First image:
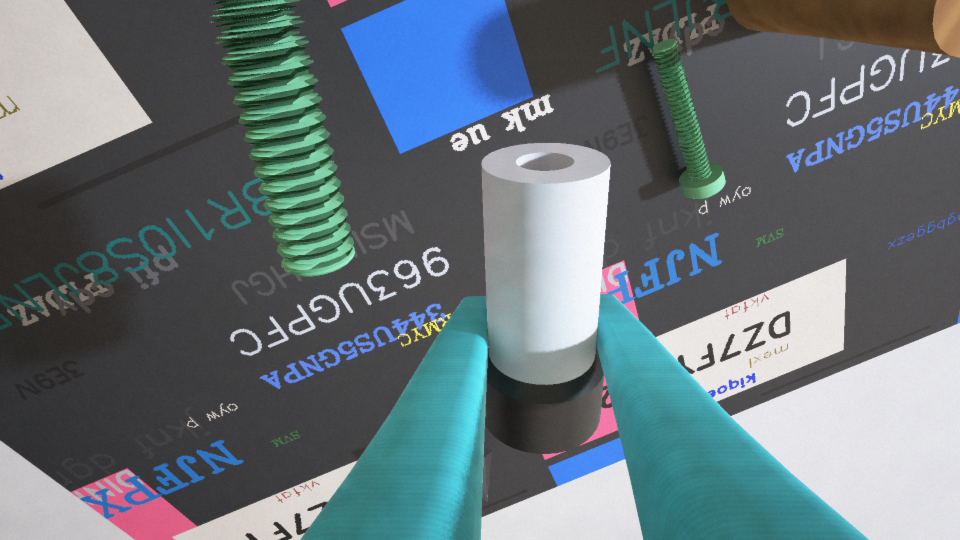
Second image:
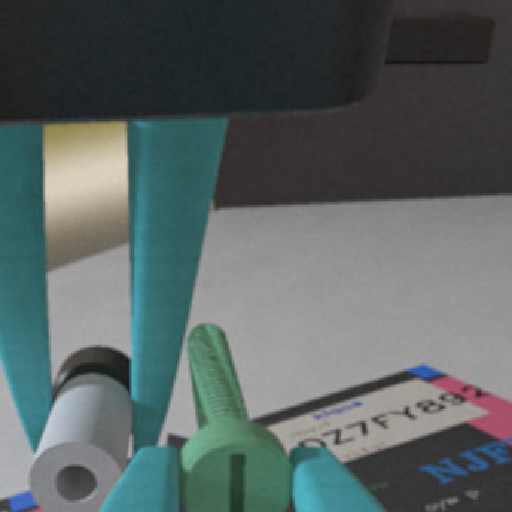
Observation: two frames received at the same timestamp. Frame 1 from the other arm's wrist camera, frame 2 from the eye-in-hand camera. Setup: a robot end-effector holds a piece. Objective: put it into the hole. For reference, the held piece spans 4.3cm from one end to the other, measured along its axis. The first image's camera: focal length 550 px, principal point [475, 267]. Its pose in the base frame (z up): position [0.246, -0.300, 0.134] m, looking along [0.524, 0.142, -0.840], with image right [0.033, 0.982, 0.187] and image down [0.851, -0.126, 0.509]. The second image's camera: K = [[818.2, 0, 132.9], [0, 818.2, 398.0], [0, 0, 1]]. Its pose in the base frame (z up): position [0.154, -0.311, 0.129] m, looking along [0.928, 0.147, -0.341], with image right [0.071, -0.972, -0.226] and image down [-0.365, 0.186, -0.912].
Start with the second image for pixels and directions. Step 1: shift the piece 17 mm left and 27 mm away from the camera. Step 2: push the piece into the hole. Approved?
No. Tilt the piece's back end 2.8° left, pivoting on its tip. Then make that move, and push it straight in.
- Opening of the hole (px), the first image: [545, 161]
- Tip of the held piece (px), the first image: [319, 260]
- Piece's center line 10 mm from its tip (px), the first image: [288, 139]
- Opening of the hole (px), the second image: [76, 483]
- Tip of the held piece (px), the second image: [206, 341]
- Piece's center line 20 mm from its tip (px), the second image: [217, 396]
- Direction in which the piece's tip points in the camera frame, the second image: [0.01, -0.41, 0.91]
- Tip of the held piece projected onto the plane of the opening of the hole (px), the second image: [206, 340]
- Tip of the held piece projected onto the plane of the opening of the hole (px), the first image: [320, 263]
